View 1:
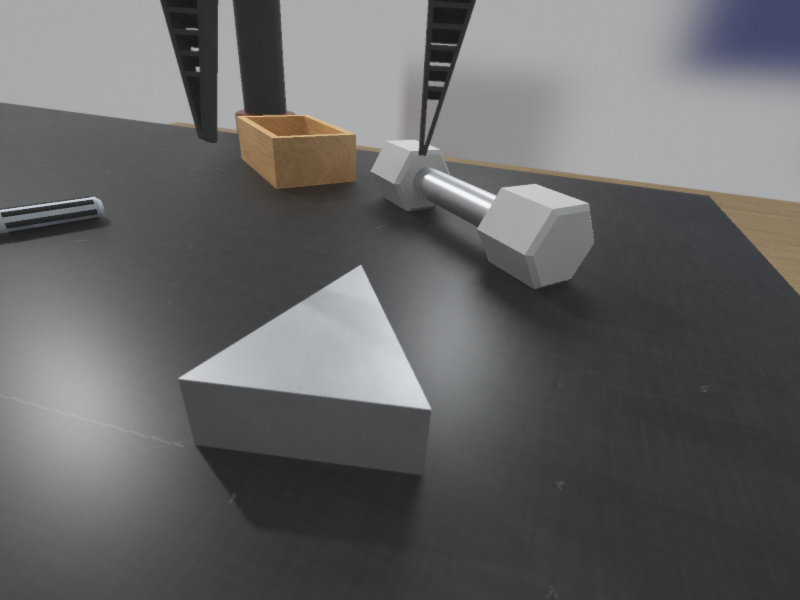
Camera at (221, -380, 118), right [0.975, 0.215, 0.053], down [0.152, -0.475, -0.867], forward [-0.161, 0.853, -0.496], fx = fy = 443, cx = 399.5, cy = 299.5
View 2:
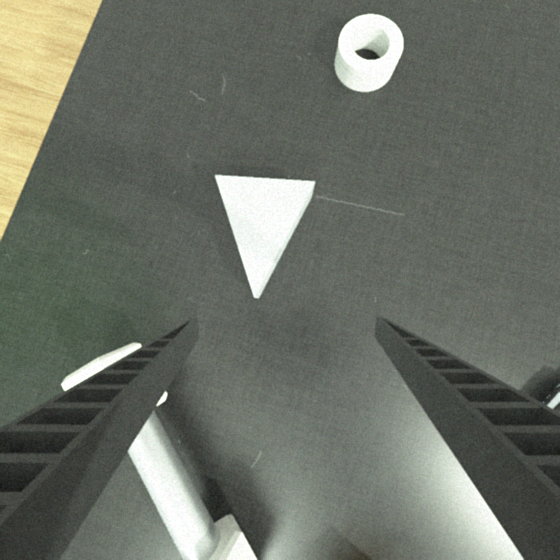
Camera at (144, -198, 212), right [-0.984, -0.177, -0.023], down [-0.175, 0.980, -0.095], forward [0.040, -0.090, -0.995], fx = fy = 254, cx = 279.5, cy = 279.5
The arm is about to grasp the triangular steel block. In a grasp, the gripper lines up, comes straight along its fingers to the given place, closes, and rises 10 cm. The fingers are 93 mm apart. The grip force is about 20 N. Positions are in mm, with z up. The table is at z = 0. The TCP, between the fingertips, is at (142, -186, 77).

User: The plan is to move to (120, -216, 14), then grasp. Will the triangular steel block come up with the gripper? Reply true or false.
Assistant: false

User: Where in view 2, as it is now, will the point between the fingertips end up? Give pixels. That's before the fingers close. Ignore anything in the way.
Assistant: (319, 286)

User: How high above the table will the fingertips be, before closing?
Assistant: 14 mm
